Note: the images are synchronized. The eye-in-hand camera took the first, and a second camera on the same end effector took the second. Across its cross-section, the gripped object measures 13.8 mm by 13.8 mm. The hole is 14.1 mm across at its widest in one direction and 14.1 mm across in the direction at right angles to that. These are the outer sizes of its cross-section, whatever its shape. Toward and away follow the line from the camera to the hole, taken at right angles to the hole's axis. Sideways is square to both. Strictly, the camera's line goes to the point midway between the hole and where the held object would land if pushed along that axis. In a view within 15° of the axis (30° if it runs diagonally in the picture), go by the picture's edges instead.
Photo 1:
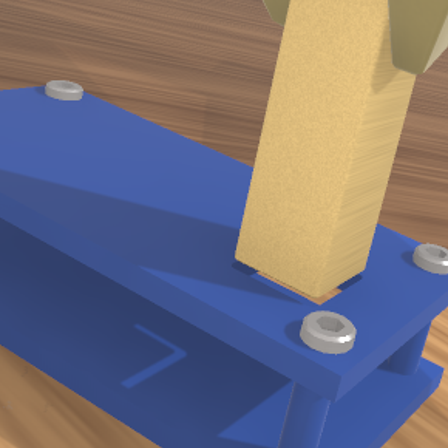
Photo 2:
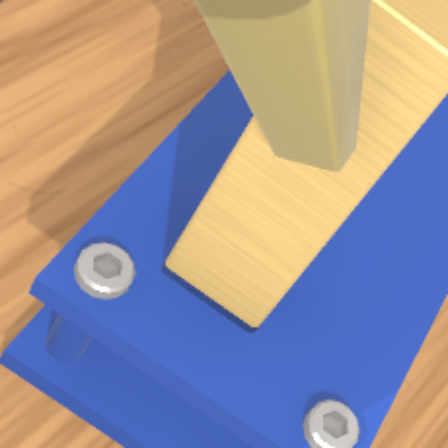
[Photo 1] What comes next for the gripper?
It's lined up and straight, so slide it straight in.
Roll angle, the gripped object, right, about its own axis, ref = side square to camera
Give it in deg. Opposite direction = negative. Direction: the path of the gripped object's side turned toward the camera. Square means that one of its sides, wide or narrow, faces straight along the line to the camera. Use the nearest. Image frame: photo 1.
-27
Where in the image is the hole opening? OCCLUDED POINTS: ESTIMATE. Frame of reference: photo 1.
(298, 271)
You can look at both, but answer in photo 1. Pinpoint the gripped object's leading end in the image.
(301, 264)
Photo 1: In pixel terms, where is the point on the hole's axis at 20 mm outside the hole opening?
(331, 139)
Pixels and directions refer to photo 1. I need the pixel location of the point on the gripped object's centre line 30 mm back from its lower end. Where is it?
(350, 60)
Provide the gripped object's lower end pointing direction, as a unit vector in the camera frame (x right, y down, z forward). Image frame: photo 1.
[-0.25, 0.93, 0.27]
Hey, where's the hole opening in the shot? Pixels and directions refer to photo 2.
(233, 265)
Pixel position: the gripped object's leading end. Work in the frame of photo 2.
(236, 261)
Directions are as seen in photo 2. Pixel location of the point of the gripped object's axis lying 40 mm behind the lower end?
(378, 59)
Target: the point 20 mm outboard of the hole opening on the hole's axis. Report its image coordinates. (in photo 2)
(295, 179)
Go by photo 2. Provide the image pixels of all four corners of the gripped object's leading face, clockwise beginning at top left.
(218, 196), (304, 258), (255, 331), (161, 265)
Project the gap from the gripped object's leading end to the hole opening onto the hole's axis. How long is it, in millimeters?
1.1 mm
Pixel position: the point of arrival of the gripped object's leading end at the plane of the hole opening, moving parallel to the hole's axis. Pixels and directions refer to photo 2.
(233, 266)
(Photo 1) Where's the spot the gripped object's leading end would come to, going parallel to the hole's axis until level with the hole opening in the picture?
(299, 271)
